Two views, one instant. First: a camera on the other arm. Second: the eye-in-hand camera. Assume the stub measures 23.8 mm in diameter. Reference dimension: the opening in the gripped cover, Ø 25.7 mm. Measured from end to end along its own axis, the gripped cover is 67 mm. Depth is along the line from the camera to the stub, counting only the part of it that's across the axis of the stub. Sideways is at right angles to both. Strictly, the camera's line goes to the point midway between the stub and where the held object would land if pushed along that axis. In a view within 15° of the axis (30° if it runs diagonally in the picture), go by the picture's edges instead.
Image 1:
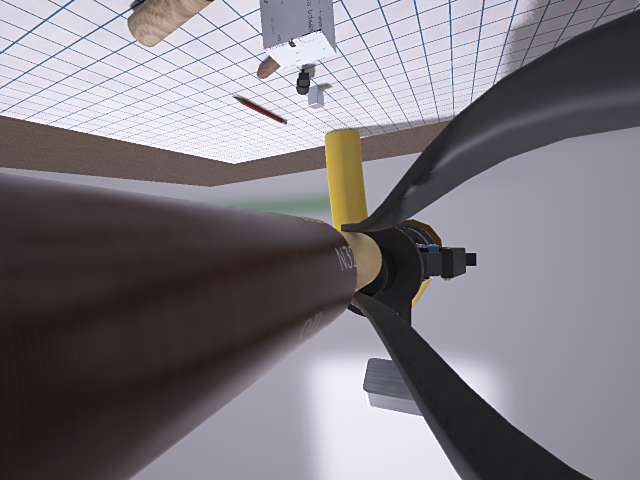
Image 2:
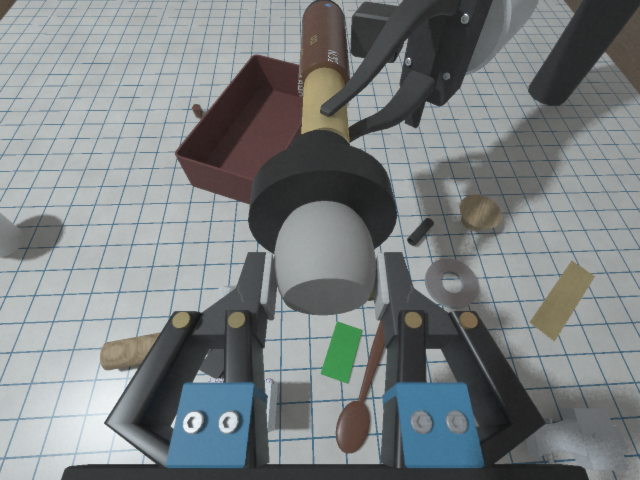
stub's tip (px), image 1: (354,259)
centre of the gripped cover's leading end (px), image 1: (358,272)
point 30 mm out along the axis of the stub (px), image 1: (369,255)
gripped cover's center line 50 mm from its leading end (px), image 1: (381,266)
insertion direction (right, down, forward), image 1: [-0.39, 0.00, -0.92]
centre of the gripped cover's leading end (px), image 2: (319,157)
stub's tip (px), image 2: (325,148)
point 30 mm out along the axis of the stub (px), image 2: (325,195)
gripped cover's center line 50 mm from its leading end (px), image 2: (324,253)
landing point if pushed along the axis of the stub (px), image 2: (319,135)
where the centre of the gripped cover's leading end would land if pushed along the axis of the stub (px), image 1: (349,276)
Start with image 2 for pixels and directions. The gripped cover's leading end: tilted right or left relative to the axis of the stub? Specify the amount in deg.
left, 2°
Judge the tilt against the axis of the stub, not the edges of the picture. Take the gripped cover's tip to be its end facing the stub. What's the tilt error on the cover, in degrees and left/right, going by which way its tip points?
2° left
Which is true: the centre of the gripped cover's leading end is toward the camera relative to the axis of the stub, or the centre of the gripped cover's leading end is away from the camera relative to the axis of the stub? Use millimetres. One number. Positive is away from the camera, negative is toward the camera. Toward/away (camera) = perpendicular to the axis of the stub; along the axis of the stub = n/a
-7.6
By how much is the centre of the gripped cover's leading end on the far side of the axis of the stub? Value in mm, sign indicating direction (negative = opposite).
-7.6
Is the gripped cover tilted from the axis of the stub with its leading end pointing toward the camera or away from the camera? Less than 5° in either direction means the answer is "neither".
neither
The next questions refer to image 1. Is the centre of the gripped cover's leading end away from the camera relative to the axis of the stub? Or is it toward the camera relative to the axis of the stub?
away
